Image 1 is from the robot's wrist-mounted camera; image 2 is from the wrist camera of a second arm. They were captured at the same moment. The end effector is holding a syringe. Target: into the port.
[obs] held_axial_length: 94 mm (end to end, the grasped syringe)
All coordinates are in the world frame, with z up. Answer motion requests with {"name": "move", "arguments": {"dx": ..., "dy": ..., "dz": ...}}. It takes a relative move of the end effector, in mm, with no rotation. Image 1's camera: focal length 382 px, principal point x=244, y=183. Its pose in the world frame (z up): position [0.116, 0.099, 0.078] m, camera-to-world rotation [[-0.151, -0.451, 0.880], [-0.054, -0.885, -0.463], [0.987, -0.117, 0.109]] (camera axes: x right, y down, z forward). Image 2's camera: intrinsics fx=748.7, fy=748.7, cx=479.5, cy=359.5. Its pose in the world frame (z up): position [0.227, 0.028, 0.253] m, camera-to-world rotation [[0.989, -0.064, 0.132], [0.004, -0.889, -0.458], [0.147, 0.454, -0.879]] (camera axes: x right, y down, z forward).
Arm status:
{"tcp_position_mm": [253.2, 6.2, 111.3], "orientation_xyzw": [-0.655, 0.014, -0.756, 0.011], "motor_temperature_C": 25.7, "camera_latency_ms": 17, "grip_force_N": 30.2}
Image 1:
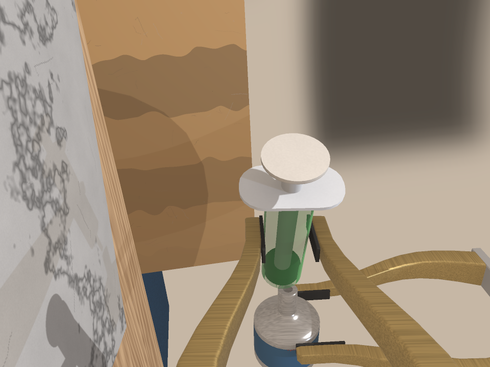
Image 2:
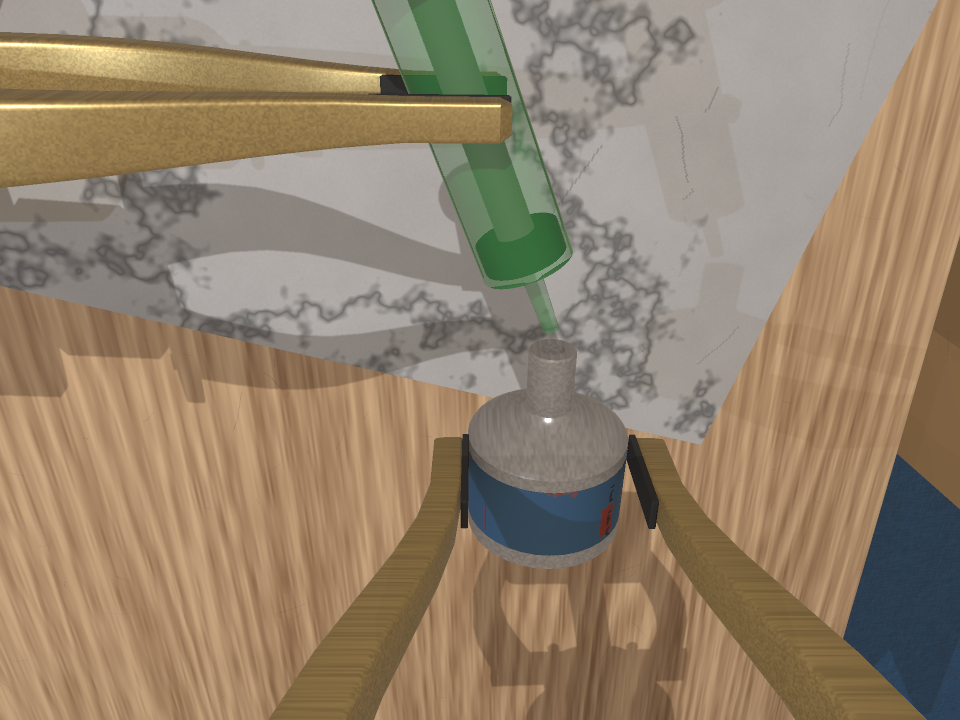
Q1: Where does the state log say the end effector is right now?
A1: [253.2, 6.2, 111.3]
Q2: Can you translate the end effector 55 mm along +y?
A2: {"name": "move", "arguments": {"dx": 0.0, "dy": 55.0, "dz": 0.0}}
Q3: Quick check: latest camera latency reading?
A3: 17 ms
